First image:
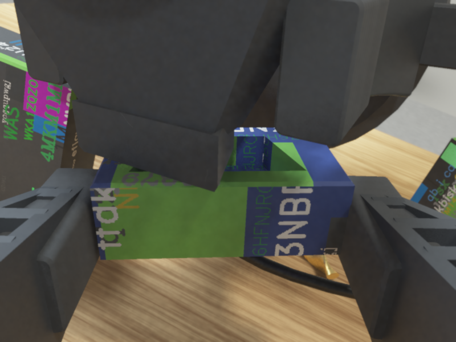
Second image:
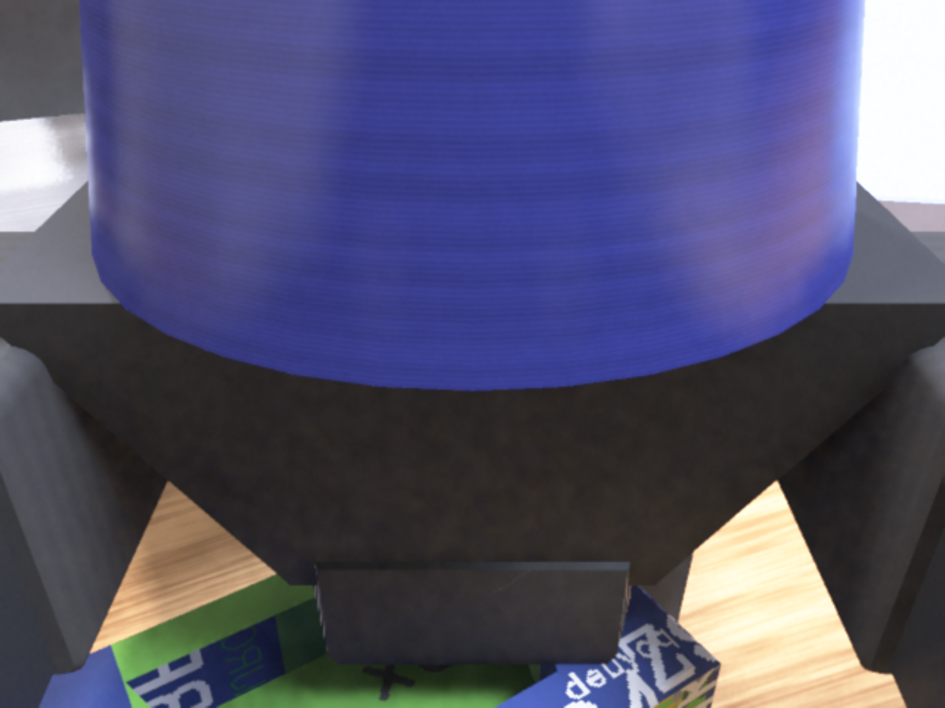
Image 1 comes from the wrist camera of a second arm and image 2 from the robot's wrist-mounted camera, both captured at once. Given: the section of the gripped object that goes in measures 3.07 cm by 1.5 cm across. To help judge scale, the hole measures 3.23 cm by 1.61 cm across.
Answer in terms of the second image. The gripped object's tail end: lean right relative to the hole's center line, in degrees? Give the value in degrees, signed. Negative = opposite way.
0
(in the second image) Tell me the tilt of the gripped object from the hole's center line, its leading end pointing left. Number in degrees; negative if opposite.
0
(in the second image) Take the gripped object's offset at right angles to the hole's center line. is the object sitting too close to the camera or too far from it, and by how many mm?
too far from the camera, 6.1 mm
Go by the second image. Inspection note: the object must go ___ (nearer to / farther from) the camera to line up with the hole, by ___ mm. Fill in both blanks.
Nearer to, 6.1 mm
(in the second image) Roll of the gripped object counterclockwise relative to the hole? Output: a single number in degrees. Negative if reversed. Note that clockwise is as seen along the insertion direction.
-33
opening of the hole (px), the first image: (217, 152)
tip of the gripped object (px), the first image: (167, 155)
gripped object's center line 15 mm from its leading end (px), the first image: (164, 78)
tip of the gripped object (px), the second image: (472, 590)
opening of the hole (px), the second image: (375, 660)
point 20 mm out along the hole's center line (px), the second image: (355, 449)
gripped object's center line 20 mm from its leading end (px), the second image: (472, 386)
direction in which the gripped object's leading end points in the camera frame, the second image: [0.00, 0.85, 0.53]
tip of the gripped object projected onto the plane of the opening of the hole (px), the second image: (472, 591)
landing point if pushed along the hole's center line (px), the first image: (167, 156)
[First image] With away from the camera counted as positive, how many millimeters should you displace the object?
1.6 mm
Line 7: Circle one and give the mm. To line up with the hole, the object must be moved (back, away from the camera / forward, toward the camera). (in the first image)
Back, away from the camera, 1.6 mm
